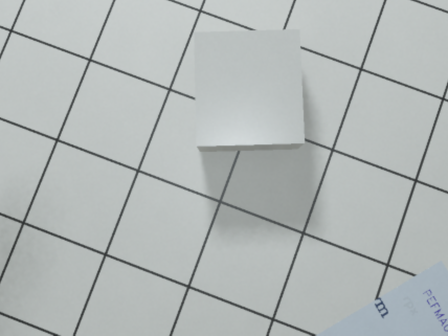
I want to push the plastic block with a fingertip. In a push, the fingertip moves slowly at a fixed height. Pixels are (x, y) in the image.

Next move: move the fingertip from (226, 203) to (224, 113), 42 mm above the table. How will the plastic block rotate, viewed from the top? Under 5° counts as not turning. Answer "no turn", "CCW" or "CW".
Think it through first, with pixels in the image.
In the image, it goes mostly up.
The center of mass is at (247, 93). Projected to the push's height, it's at (248, 88).
The push's line passes left of the center of mass.
Pushing up, left of the center of mass, turns it clockwise.
Answer: CW
